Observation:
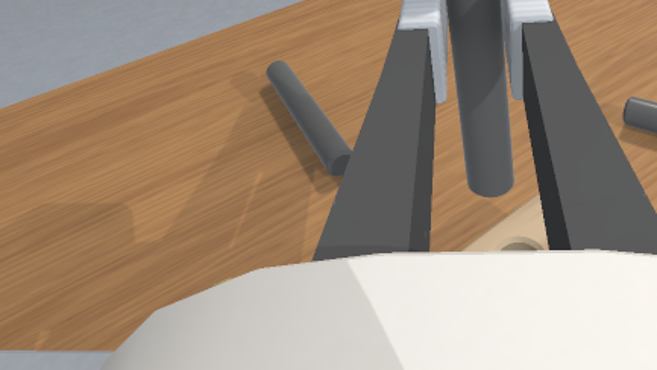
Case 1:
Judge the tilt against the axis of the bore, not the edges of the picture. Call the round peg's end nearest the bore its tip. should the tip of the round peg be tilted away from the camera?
yes
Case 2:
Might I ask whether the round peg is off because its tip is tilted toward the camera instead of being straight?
Yes
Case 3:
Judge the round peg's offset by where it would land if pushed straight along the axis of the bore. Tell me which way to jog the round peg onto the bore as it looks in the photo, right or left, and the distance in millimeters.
Right, 6.4 millimeters
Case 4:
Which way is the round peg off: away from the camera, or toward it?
away
